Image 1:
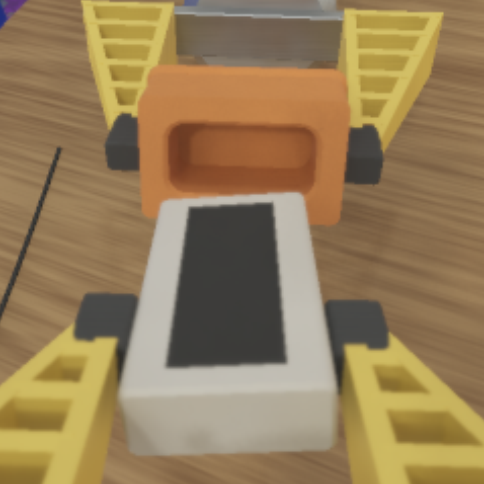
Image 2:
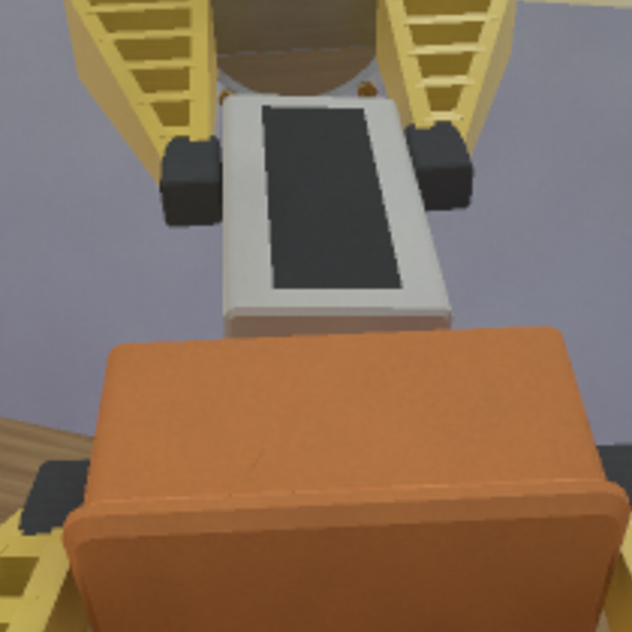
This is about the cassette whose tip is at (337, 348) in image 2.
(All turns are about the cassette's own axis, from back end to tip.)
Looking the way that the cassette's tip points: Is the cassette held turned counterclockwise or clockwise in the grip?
Counterclockwise
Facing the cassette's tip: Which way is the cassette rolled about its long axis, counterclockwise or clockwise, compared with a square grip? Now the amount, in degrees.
Clockwise, 5°
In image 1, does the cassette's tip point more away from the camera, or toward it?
Away
